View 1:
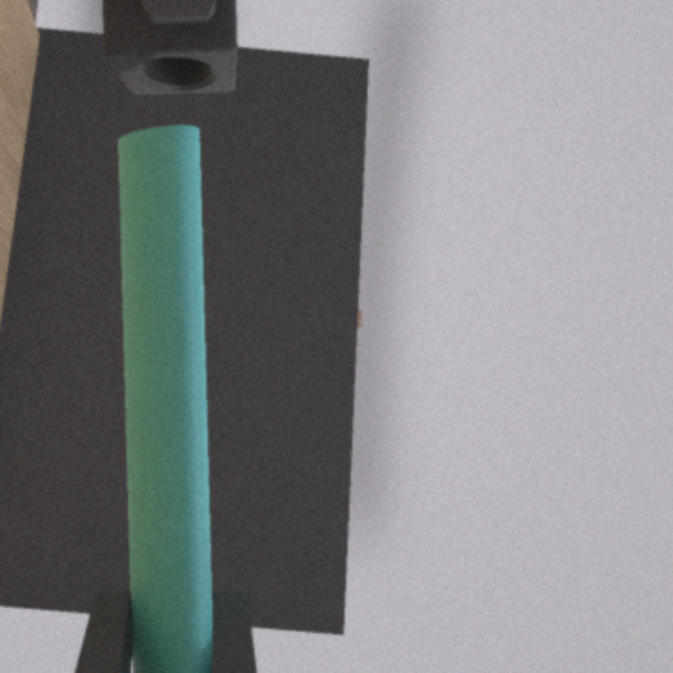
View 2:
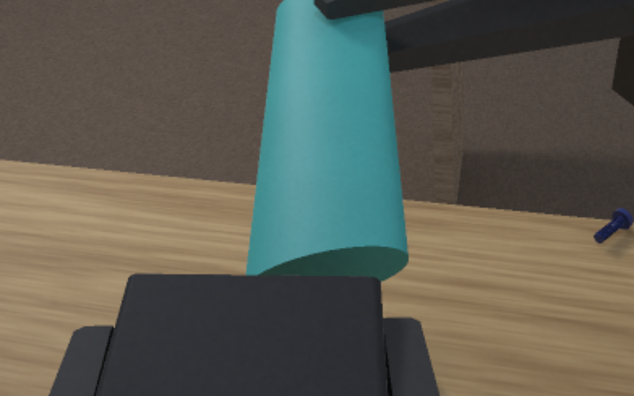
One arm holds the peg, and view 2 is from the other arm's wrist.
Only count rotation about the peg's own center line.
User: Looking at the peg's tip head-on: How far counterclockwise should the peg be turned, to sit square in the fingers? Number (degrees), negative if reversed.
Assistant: -19

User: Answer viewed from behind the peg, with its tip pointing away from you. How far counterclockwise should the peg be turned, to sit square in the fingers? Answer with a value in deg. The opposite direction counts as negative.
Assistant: 19
